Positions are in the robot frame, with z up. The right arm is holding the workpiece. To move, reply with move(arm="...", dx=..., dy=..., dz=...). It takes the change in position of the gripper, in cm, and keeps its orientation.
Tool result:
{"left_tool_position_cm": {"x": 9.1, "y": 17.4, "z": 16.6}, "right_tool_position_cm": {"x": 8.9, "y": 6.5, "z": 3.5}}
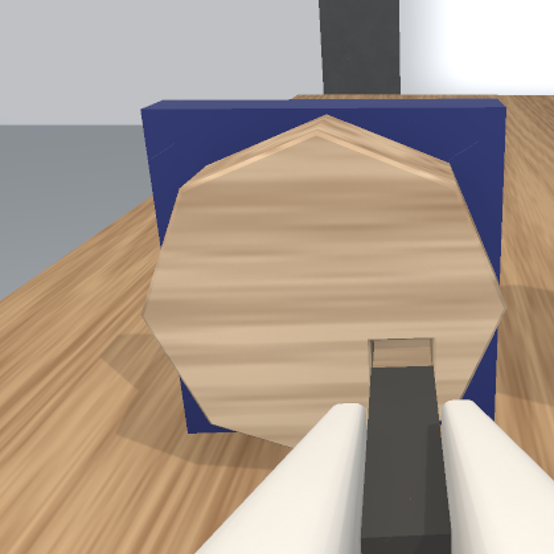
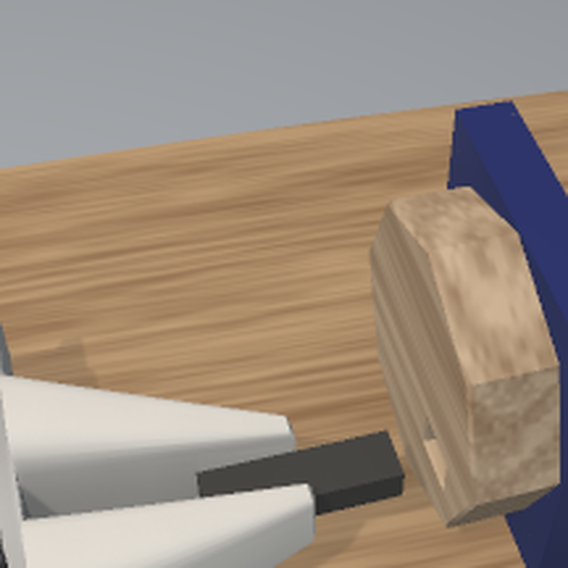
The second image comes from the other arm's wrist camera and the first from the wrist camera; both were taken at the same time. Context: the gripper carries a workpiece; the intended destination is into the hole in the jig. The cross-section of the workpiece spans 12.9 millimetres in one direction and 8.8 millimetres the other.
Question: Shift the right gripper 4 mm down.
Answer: move(arm="right", dx=0.0, dy=0.0, dz=-0.4)
